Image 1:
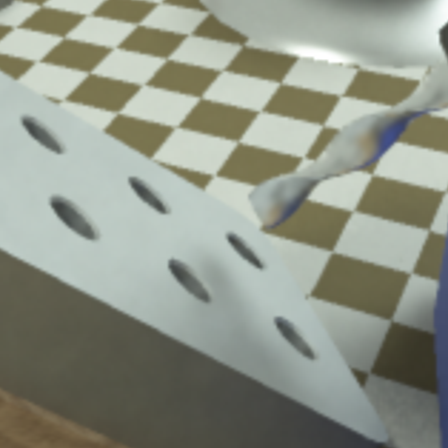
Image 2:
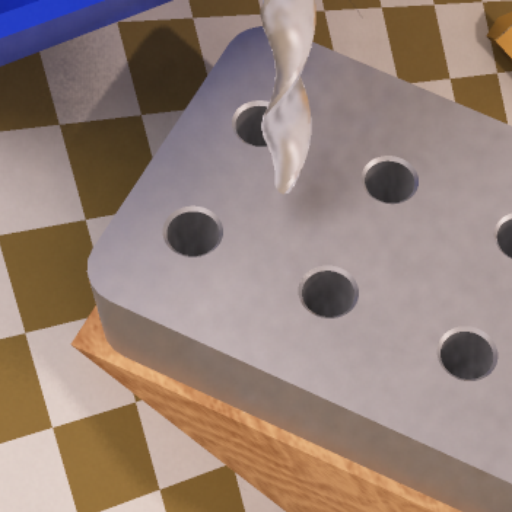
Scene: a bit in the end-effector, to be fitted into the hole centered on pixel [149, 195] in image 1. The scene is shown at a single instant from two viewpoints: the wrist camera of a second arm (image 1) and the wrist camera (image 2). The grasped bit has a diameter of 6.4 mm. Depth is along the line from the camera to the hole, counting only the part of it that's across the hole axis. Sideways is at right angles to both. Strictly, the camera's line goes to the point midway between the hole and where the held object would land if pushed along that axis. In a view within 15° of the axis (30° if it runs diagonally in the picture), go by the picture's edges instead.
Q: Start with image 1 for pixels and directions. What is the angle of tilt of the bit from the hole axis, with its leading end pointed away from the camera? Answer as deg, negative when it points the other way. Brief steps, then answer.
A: If it were straight, the bit would be seen about 76° from end-on
It's seen about 71° from end-on
Its rear end leans 76 - 71 = 5° towards the camera, so its leading end points away from the camera
Answer: 5
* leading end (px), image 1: (258, 211)
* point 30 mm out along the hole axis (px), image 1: (281, 46)
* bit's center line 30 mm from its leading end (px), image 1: (433, 93)
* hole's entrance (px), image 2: (328, 291)
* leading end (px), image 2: (285, 177)
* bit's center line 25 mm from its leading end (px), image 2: (288, 10)
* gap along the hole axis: 9.3 mm
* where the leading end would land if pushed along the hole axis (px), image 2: (283, 216)
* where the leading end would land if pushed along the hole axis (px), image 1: (217, 255)
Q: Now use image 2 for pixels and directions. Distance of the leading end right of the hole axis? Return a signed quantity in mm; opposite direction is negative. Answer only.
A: -6.9
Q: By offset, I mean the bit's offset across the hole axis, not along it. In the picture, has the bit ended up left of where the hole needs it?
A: Yes
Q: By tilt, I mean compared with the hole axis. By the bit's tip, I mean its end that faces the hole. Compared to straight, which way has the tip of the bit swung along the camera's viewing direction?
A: Toward the camera
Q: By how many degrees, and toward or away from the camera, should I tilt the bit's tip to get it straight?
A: 13 degrees, away from the camera.
